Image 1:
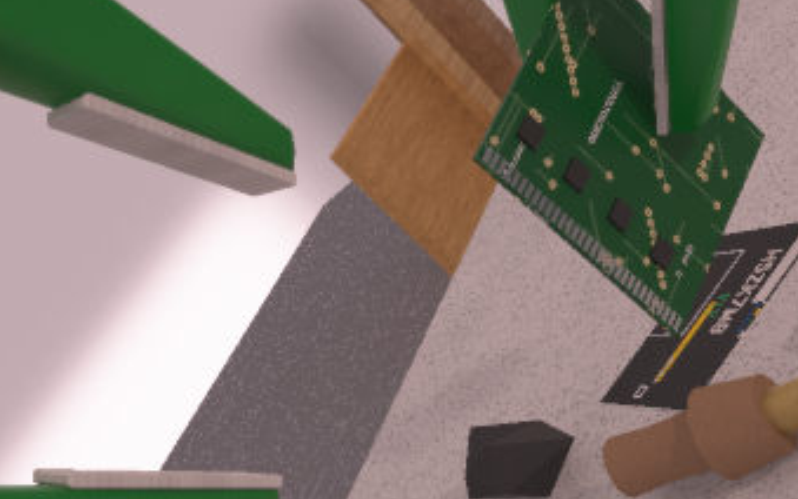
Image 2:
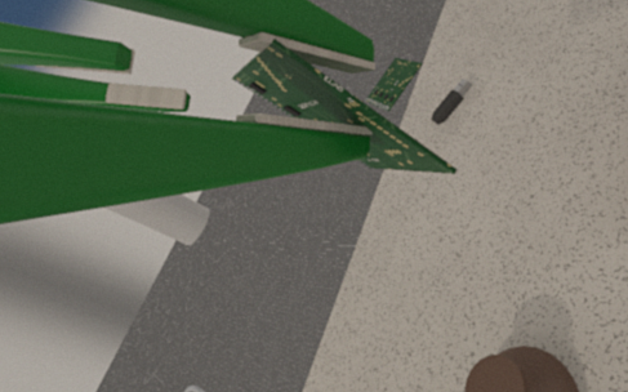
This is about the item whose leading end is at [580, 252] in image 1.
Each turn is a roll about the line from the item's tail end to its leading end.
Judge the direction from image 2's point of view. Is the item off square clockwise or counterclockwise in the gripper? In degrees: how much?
clockwise, 28°

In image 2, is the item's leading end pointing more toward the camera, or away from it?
away

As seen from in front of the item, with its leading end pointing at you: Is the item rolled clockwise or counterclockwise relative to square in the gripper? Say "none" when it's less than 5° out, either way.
counterclockwise

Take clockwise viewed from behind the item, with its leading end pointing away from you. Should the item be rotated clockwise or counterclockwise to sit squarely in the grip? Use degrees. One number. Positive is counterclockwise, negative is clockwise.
28
